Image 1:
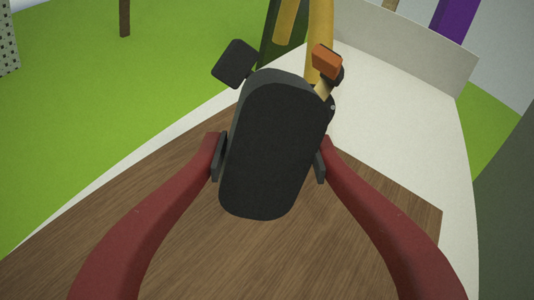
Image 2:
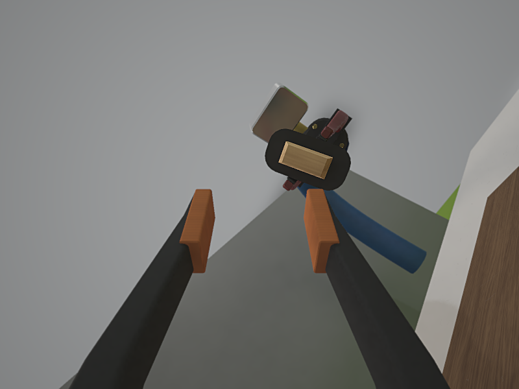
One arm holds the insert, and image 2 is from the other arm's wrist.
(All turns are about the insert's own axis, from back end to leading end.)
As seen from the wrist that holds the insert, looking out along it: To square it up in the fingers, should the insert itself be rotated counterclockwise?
yes
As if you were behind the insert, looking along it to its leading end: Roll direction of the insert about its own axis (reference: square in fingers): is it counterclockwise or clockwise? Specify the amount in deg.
clockwise, 15.8 deg
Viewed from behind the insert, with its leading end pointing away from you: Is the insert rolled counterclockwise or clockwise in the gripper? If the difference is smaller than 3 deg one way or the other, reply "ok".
clockwise
